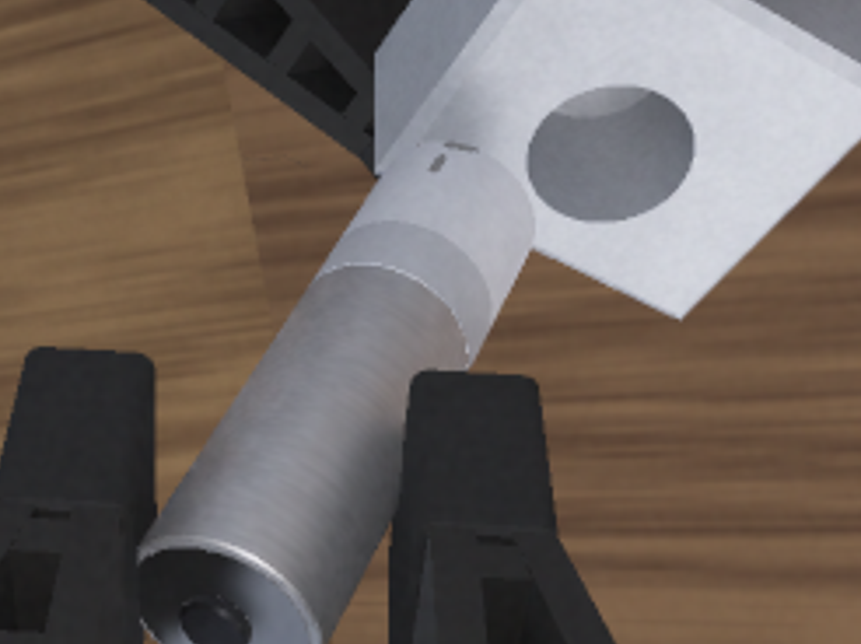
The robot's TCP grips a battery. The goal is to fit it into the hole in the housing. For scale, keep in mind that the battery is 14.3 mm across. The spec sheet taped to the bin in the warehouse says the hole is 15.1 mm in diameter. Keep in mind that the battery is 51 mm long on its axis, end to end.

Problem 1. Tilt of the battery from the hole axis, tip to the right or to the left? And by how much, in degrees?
right, 19 degrees
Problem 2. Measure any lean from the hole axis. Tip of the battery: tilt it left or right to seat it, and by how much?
Left by 19°
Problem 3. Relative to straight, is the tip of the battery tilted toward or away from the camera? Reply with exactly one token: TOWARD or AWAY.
AWAY
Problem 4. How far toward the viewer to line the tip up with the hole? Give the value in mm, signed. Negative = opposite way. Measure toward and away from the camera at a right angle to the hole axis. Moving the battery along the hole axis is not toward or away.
-4
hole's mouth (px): (610, 156)
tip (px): (456, 213)
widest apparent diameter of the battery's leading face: 165 px
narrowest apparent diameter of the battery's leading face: 134 px
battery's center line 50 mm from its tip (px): (219, 619)
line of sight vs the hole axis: 37 degrees
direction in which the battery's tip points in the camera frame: [0.38, -0.67, 0.64]
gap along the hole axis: 10 mm
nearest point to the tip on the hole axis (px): (620, 226)
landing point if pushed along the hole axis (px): (453, 144)
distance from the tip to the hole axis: 14 mm
